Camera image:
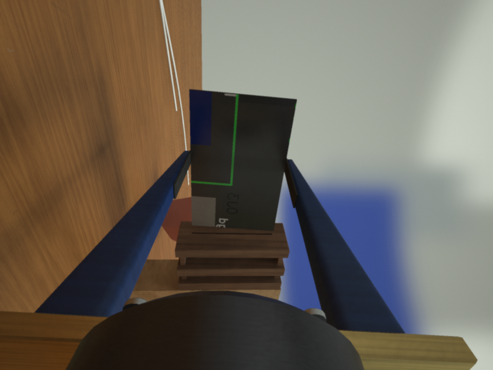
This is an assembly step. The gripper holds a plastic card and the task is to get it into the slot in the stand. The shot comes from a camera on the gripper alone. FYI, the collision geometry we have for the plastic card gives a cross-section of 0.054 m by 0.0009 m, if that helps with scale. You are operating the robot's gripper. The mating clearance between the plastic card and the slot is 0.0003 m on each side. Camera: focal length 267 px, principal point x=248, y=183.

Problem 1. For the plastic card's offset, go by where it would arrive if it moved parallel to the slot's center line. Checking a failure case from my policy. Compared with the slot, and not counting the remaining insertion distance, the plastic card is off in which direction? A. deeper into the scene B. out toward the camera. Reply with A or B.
B
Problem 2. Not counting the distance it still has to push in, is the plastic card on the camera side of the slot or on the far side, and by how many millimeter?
On the camera side, 1.8 mm.
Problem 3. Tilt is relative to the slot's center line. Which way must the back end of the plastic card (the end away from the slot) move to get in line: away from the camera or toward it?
Toward it
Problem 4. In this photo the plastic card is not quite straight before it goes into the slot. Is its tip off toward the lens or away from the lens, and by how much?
Toward the lens, 4°
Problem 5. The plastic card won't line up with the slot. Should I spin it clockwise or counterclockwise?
Spin it 4° counterclockwise.
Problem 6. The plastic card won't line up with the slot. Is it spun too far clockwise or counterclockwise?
It's spun 4° too far clockwise.
